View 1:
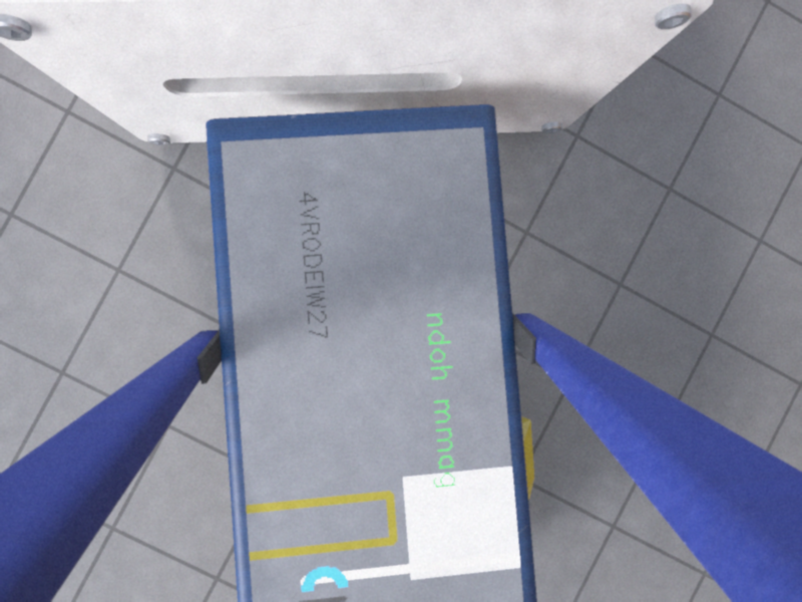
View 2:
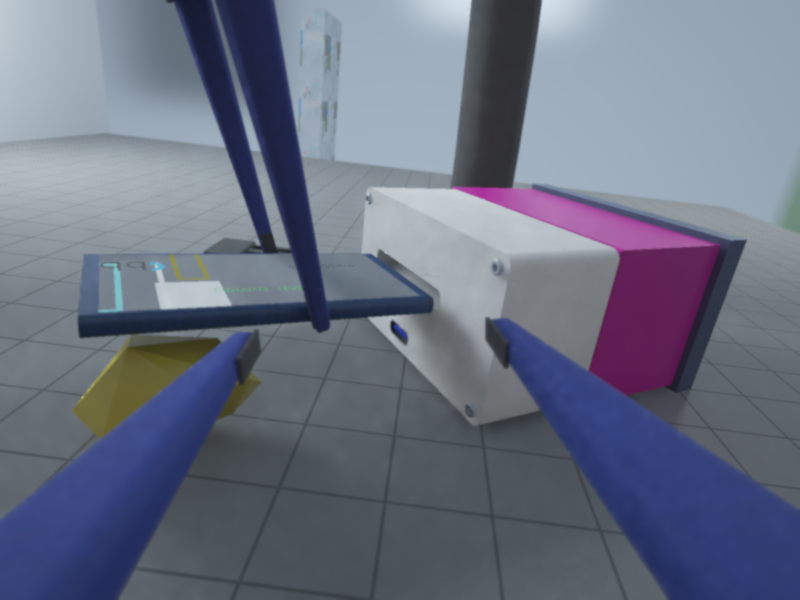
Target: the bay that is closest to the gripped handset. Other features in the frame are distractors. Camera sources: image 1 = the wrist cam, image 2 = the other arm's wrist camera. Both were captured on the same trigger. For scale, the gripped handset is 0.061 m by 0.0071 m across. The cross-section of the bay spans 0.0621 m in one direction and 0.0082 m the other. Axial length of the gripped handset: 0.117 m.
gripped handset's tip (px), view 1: (353, 117)
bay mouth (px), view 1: (316, 84)
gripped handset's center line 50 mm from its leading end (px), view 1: (371, 352)
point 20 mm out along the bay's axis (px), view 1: (321, 178)
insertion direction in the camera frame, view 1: [-0.05, -1.00, -0.01]
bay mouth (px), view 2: (405, 276)
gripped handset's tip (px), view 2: (397, 280)
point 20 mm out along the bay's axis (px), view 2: (364, 279)
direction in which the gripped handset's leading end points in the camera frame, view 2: [0.87, -0.05, 0.50]
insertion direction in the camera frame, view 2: [0.88, -0.08, 0.46]
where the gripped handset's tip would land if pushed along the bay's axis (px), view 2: (413, 279)
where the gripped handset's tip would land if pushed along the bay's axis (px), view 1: (351, 81)

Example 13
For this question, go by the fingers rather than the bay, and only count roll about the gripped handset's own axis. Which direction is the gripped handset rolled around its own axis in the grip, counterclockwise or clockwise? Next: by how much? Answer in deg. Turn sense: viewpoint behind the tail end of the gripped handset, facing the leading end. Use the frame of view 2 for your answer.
0°

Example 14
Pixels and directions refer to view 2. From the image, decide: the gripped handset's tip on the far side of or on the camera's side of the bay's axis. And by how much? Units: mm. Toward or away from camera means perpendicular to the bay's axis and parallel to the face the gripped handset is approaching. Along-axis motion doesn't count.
camera's side, 7.6 mm

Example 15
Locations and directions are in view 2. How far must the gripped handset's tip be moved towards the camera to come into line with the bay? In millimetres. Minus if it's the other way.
-7.6

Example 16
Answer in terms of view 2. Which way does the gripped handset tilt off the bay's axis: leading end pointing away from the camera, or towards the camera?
away

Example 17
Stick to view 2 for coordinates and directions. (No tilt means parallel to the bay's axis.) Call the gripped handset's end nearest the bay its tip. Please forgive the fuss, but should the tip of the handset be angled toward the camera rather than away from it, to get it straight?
Yes

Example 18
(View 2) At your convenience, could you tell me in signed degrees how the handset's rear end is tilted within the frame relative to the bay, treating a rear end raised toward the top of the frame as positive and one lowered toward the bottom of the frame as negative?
+2°

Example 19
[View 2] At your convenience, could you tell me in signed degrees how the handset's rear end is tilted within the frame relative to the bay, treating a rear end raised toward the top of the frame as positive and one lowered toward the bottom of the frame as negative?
+2°
